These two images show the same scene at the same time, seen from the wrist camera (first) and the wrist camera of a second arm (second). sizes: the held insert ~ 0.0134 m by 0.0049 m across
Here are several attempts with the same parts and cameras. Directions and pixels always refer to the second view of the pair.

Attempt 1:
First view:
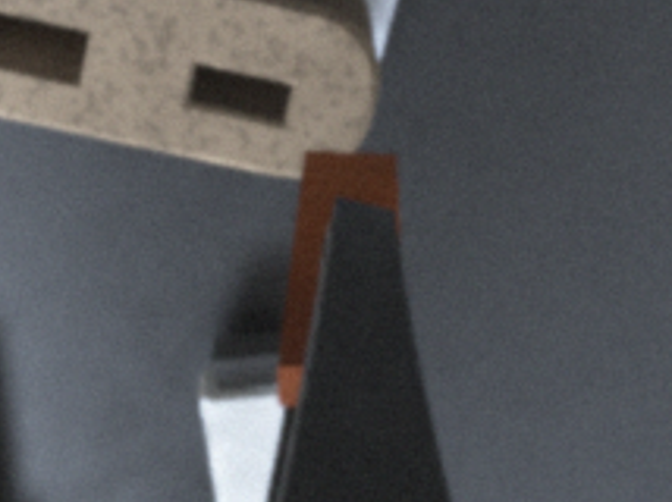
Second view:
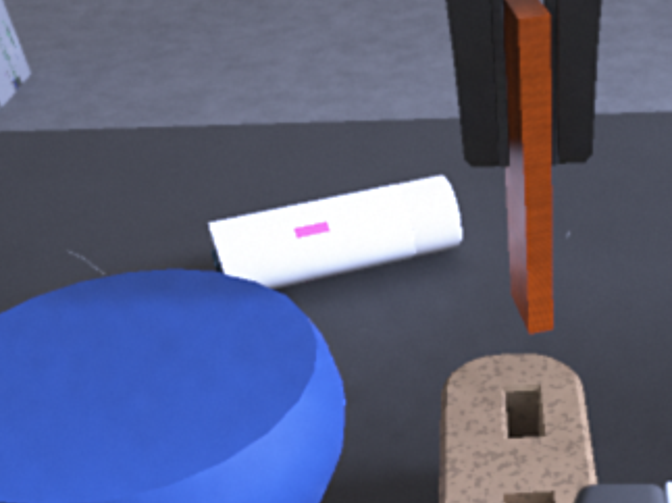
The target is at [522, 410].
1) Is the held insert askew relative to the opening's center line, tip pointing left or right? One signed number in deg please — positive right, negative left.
0

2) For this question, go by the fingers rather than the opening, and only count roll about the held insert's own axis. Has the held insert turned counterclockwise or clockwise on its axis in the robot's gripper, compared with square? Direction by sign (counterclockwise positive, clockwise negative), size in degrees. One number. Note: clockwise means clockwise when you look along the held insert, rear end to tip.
12

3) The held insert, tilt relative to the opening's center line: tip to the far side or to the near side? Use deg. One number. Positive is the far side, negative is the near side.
3

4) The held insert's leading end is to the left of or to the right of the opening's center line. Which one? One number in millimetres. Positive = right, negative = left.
2.6

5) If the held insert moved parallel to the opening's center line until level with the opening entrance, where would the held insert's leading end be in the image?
[533, 358]

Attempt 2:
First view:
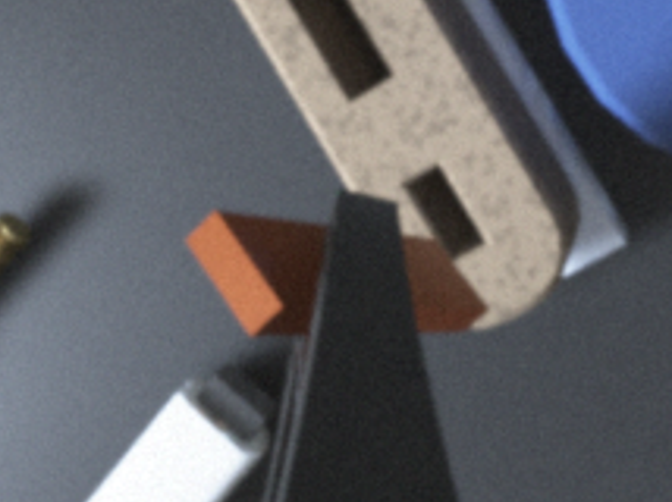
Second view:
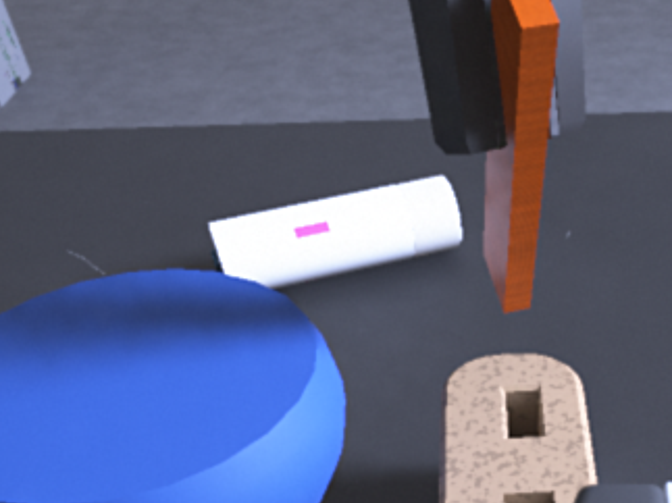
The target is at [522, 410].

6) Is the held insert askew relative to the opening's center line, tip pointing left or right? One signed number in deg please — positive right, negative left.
-5

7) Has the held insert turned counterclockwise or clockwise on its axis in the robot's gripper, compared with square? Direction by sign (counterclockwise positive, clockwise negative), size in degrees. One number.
-21

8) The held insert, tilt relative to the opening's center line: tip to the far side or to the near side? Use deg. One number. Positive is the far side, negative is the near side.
21

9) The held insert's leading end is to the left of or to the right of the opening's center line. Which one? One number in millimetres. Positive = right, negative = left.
-1.8

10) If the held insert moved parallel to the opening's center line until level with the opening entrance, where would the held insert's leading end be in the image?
[512, 390]

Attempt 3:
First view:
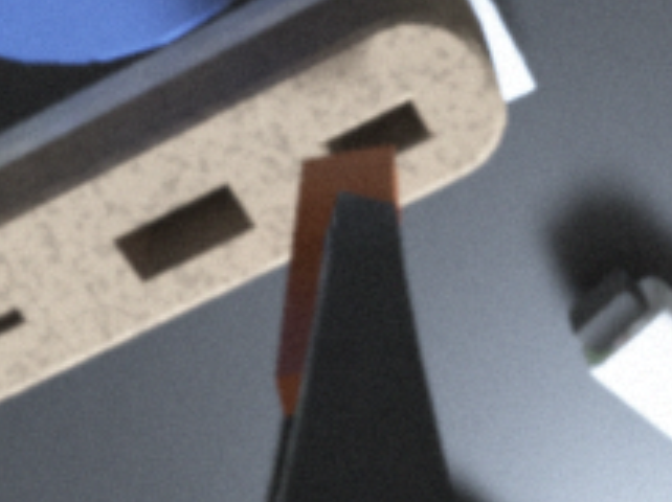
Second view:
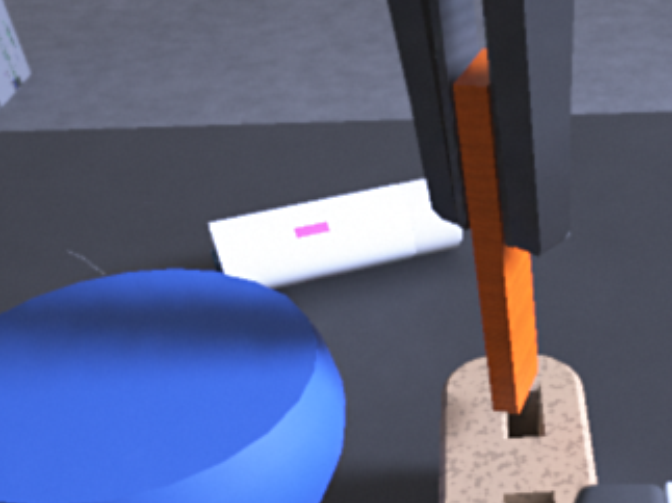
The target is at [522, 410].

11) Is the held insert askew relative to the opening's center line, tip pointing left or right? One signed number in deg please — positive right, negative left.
2

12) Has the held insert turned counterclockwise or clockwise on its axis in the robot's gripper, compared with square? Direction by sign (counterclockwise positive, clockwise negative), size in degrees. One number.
24

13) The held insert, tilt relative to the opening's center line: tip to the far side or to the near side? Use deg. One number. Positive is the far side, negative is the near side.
0

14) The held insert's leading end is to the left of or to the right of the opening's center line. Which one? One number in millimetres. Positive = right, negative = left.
-1.1

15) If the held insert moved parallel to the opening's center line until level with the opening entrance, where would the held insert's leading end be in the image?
[517, 423]

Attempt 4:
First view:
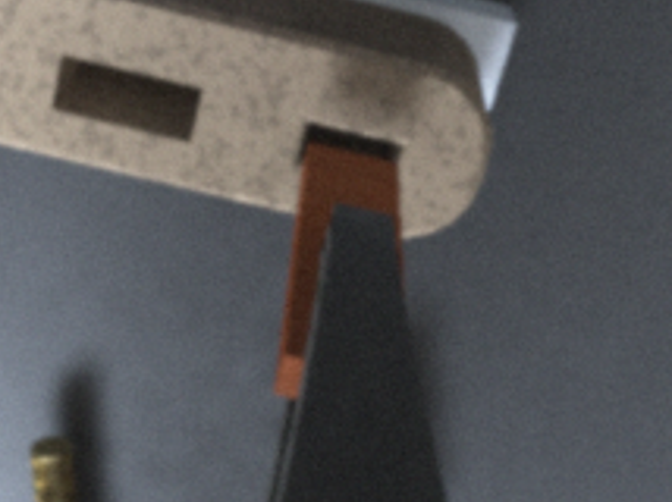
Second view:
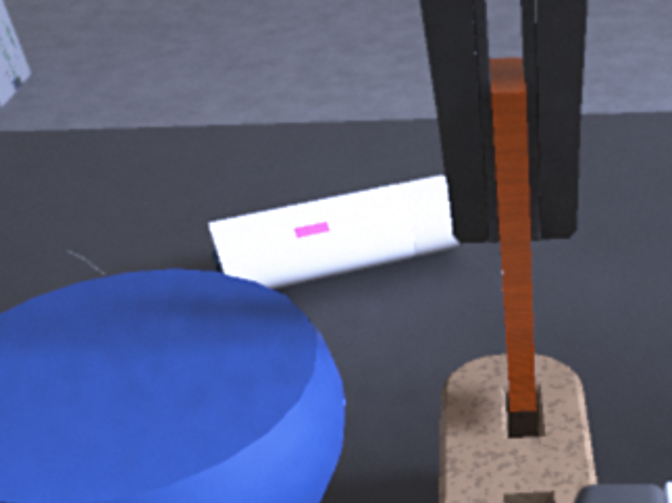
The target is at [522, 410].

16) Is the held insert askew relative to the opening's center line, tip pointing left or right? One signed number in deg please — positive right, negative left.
0

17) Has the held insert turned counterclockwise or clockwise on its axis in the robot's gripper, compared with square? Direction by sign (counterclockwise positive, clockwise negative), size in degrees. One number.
0

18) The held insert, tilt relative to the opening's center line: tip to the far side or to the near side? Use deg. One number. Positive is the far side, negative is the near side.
0

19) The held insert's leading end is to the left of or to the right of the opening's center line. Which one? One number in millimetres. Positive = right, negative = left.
0.0

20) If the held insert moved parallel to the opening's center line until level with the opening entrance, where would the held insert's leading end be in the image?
[522, 410]
